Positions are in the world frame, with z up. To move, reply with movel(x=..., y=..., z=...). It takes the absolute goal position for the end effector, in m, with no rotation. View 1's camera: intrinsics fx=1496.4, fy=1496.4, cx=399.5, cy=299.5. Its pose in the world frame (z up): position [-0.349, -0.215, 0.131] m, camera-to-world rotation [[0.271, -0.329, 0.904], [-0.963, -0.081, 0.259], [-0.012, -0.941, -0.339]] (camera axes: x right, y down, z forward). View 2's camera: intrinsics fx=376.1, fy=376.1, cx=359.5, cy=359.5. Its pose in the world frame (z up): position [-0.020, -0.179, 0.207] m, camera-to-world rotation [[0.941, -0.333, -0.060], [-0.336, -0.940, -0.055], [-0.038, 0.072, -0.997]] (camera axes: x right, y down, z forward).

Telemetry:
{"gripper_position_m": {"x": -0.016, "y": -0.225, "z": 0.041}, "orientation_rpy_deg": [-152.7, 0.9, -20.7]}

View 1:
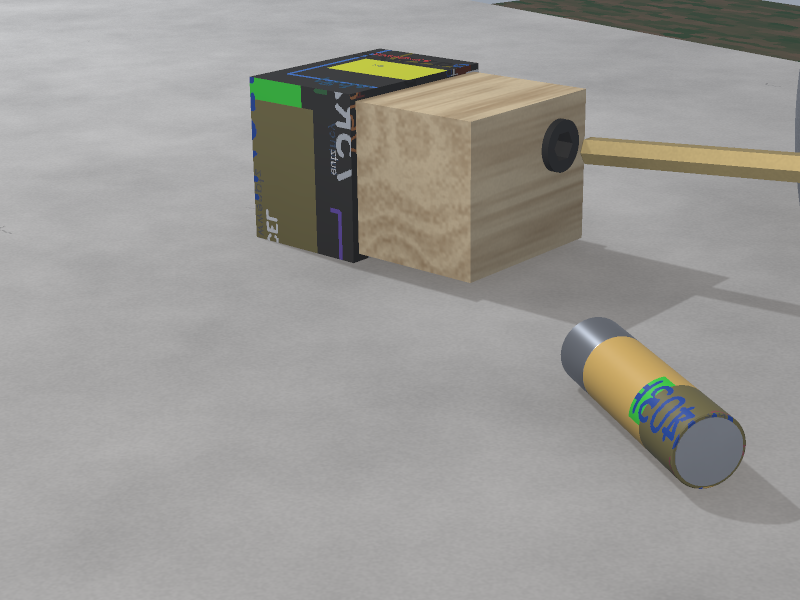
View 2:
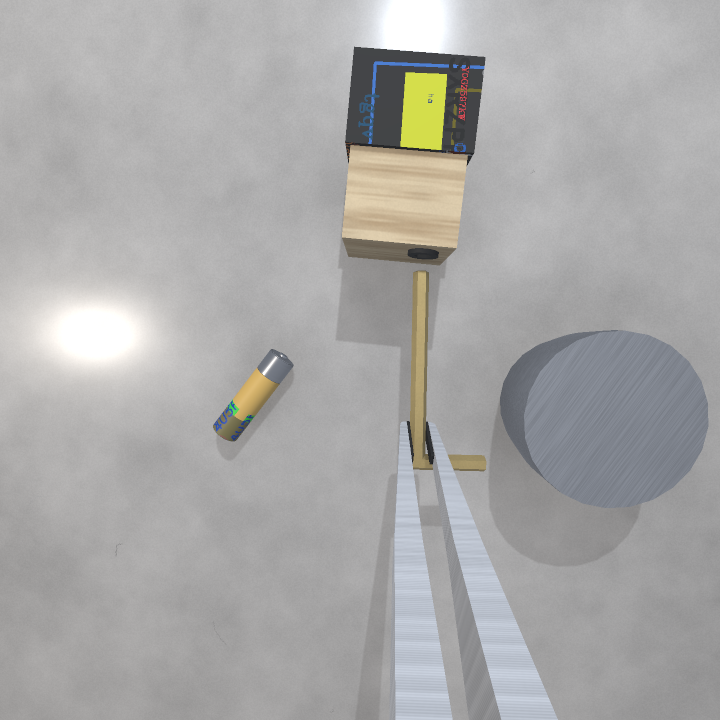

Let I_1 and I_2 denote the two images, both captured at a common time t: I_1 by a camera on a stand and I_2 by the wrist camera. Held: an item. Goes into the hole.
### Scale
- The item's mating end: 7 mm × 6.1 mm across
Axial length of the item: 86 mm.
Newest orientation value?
[-152.7, 0.9, -20.7]
